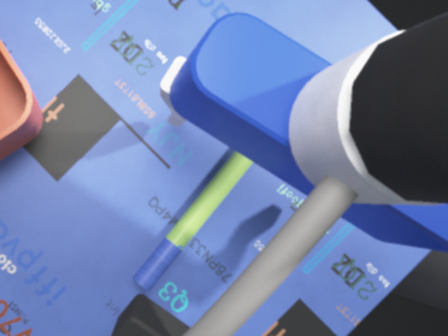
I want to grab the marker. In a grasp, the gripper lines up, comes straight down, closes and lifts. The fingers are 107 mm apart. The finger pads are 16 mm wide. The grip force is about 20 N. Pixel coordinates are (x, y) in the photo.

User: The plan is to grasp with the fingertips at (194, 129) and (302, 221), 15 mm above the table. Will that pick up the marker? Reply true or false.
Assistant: false
